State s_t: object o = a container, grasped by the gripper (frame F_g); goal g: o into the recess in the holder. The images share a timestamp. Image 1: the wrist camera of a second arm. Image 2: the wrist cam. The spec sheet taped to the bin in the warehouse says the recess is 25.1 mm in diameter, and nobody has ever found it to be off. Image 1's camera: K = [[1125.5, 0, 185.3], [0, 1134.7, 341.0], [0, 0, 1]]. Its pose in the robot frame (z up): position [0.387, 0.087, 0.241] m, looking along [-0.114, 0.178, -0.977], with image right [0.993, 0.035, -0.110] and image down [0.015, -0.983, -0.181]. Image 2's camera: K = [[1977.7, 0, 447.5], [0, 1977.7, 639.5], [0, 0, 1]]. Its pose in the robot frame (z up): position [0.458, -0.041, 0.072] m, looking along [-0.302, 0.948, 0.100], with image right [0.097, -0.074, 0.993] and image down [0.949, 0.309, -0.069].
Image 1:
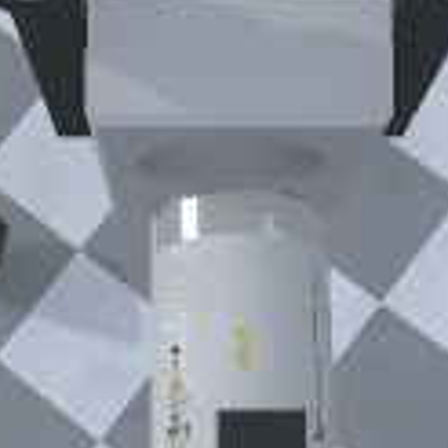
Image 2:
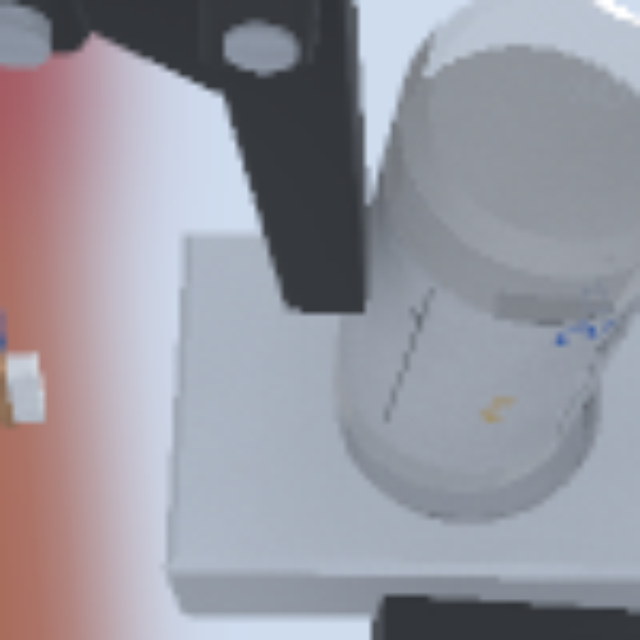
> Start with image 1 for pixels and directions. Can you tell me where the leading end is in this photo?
(238, 212)
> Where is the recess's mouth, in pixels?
(231, 167)
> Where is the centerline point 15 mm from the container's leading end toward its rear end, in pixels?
(240, 317)
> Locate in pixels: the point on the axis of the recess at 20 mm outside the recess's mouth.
(231, 314)
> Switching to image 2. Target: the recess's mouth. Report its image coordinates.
(468, 396)
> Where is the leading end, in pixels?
(452, 382)
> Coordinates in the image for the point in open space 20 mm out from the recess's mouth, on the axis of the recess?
(472, 308)
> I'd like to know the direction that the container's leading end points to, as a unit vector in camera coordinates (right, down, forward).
[-0.16, 0.27, 0.95]
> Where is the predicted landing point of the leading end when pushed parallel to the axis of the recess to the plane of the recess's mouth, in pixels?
(451, 405)
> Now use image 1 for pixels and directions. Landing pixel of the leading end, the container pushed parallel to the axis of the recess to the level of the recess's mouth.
(238, 171)
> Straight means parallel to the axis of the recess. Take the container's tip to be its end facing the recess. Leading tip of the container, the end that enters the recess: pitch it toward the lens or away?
Toward the lens
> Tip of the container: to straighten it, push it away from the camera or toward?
Toward
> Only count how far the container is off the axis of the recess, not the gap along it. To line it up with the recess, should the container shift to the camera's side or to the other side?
the camera's side
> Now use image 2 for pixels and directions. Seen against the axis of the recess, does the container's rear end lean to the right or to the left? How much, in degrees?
9 deg right
